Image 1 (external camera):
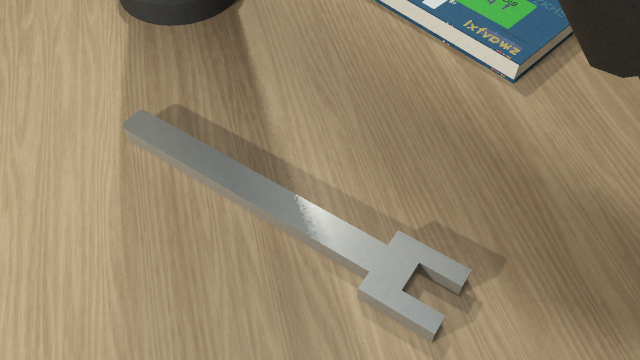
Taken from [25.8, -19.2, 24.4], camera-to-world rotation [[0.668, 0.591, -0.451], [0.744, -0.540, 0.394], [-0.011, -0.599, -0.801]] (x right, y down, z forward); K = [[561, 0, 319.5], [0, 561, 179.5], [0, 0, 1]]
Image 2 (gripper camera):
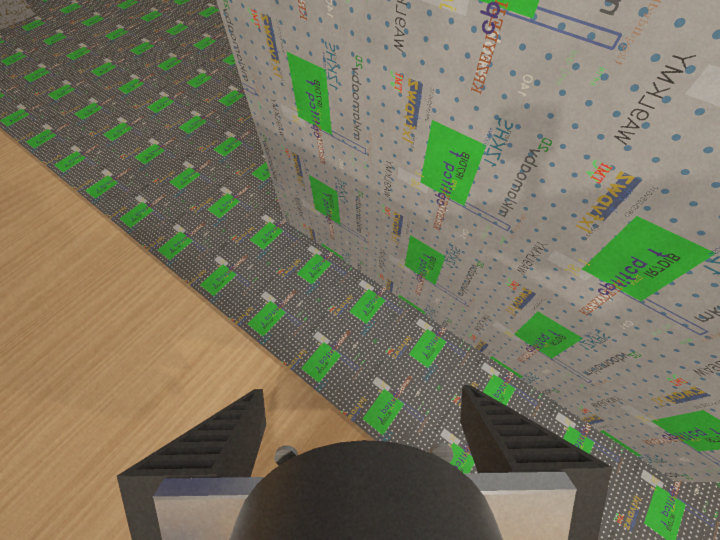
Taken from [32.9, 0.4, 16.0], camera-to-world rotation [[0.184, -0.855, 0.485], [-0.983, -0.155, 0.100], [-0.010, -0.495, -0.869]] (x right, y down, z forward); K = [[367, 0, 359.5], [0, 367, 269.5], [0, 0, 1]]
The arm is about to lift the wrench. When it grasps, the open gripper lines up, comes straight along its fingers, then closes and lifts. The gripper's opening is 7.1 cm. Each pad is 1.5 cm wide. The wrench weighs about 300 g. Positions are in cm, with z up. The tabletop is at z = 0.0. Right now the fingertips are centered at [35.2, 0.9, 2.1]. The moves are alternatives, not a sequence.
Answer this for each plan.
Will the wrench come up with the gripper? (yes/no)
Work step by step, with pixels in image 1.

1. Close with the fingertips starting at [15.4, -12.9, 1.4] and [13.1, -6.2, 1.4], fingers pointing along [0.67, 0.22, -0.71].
Open fingertips: [275, 273] and [348, 166]
Their height above the table: 1.4 cm
Way in: clear.
The fingers overlap it by 0.3 cm from their tips.
Width at the pads: 1.6 cm
Once gripped, the pads press on it about 5° from head-on.
Weight: about 300 g
Center of mass: [288, 211]
The pads can hold that.
Answer: yes

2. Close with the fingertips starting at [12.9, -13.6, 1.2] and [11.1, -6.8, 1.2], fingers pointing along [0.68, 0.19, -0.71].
Open fingertips: [231, 249] and [313, 152]
Their height above the table: 1.2 cm
Way in: clear.
The fingers overlap it by 0.5 cm from their tips.
Width at the pads: 1.6 cm
Once gripped, the pads press on it head-on.
Weight: about 300 g
Center of mass: [288, 211]
The pads can hold that.
Answer: yes

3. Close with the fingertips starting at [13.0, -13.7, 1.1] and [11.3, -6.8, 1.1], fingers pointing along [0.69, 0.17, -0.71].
Open fingertips: [231, 252] and [316, 155]
Their height above the table: 1.1 cm
Way in: clear.
The fingers overlap it by 0.6 cm from their tips.
Width at the pads: 1.6 cm
Once gripped, the pads press on it head-on.
Weight: about 300 g
Center of mass: [288, 211]
The pads can hold that.
Answer: yes

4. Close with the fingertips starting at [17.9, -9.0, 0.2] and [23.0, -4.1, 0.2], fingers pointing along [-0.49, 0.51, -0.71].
Open fingertips: [373, 269] and [524, 280]
Their height above the table: 0.2 cm
Way in: a finger hits the wrench at [373, 297].
Answer: no

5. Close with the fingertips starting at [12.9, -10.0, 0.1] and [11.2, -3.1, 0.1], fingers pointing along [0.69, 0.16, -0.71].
Open fingertips: [290, 218] and [363, 132]
Their height above the table: 0.1 cm
Way in: a finger hits the wrench at [257, 194].
Answer: no

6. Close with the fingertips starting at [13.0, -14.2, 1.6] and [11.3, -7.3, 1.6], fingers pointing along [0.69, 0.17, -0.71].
Open fingertips: [220, 253] and [309, 155]
Their height above the table: 1.6 cm
Way in: clear.
Between the pads: nothing. They close 0.1 cm short of it.
Answer: no

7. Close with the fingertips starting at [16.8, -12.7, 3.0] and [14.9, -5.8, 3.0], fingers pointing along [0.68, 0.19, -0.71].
Open fingertips: [298, 275] and [380, 164]
Their height above the table: 3.0 cm
Way in: clear.
Between the pads: nothing. They close 2.0 cm to the side of it.
Answer: no
